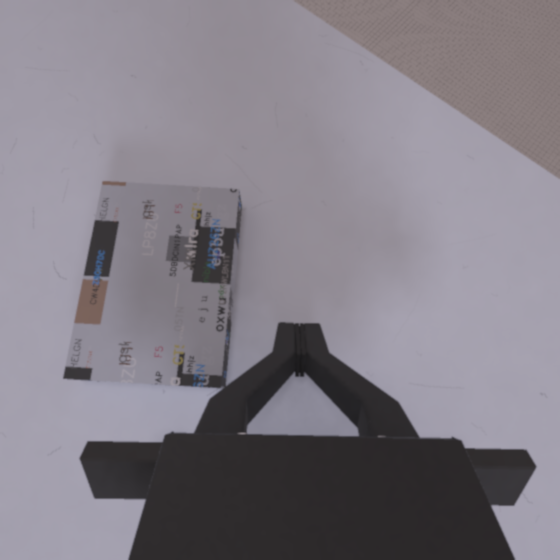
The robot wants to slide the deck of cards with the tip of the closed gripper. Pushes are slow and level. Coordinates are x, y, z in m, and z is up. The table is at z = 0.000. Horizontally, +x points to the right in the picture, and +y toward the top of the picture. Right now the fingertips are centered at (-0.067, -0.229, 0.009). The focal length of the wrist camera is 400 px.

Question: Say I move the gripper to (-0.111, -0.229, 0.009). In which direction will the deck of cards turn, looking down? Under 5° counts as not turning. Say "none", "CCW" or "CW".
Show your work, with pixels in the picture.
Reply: The push goes from (298, 333) to (187, 332).
In the picture, it goes mostly left.
The center of mass is at (162, 282).
The push's line passes below the center of mass.
Pushing left, below the center of mass, turns it clockwise.
Answer: CW

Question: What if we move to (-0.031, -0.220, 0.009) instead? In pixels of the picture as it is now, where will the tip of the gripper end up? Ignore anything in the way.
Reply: (384, 311)

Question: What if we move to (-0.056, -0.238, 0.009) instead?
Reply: (327, 354)

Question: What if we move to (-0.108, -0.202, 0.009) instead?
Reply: (199, 267)
